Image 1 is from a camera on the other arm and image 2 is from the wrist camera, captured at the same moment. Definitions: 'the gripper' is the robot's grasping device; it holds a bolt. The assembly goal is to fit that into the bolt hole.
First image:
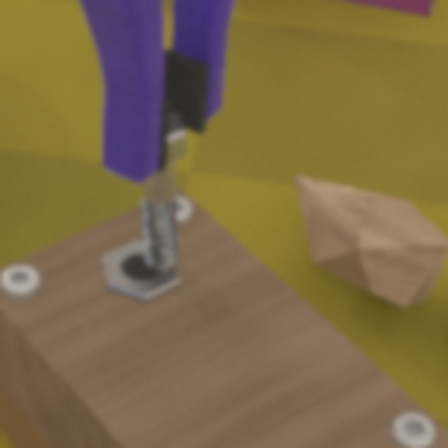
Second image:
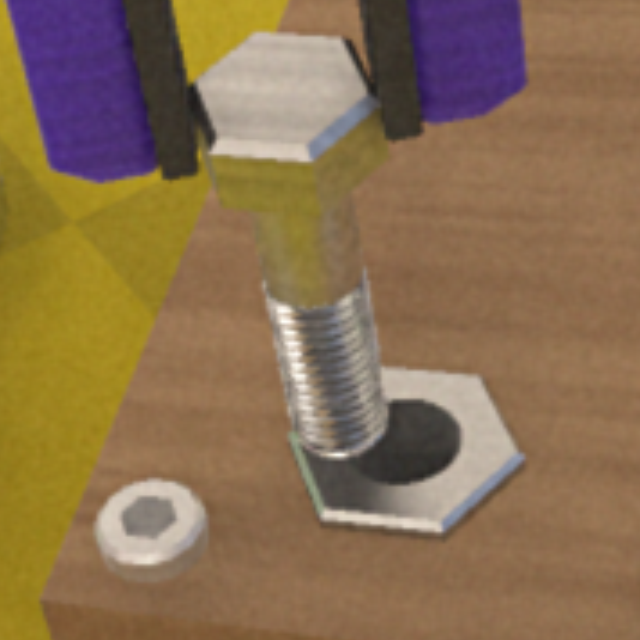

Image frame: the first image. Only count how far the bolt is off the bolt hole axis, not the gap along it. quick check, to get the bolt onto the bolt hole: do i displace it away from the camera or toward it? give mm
toward the camera, 1.9 mm

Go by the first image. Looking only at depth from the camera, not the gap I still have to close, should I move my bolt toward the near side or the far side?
Toward the near side.

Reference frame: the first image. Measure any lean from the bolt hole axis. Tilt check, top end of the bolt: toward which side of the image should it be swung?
Right

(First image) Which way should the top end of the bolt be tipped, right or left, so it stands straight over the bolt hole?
It should be tipped right.

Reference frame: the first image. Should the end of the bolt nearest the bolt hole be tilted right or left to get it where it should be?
left

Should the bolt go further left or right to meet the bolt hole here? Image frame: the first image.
left

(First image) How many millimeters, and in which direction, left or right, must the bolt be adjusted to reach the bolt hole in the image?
3.6 mm, left

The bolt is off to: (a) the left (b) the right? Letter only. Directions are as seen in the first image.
b

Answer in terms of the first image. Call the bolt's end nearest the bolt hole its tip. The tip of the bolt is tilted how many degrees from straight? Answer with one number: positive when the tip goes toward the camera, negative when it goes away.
+3°

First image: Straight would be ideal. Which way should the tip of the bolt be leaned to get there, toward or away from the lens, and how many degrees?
Away from the lens, 3°

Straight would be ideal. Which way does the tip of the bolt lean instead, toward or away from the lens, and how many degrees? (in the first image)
Toward the lens, 3°
